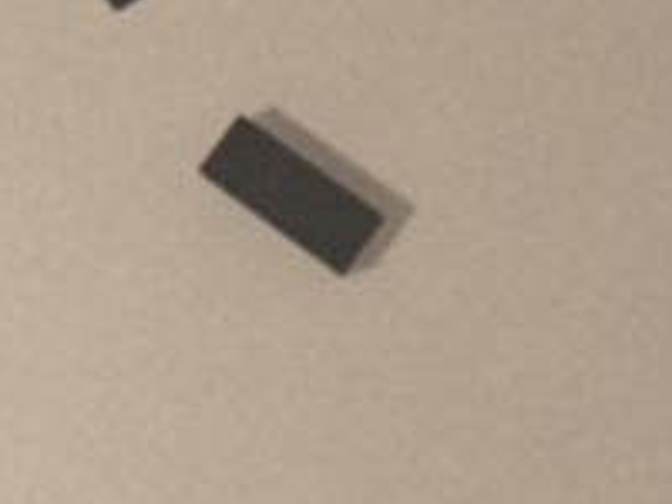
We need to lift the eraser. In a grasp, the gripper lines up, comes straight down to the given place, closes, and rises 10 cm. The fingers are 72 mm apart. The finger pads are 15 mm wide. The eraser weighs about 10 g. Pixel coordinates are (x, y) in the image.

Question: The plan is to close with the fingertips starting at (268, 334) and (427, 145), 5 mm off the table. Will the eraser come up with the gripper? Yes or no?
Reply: Yes
